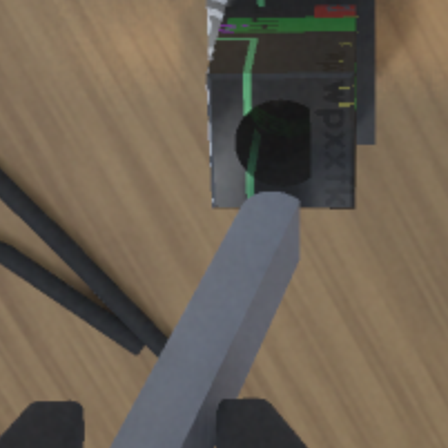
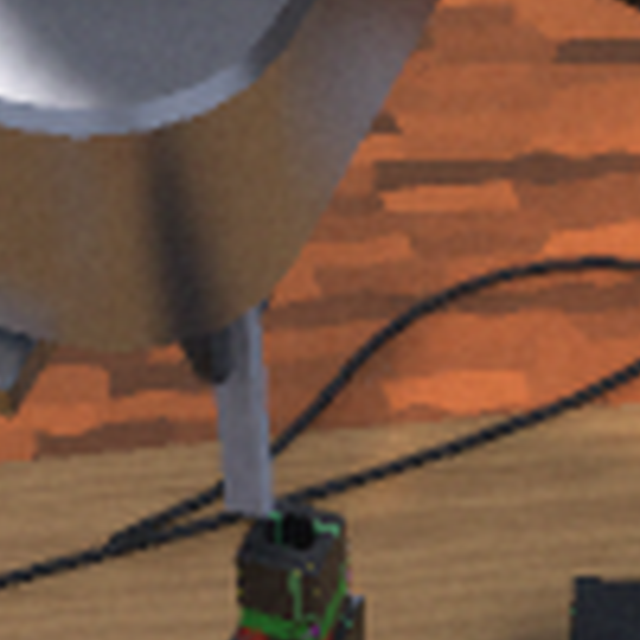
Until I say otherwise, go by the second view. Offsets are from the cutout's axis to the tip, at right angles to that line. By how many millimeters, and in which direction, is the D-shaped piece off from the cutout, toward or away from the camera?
3 mm away from the camera
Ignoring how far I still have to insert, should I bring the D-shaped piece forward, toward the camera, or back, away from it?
I should bring it forward.
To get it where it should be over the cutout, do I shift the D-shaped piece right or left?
right
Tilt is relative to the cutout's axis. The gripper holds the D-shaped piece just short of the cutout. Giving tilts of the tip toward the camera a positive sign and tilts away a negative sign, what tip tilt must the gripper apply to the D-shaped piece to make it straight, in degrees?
-13°
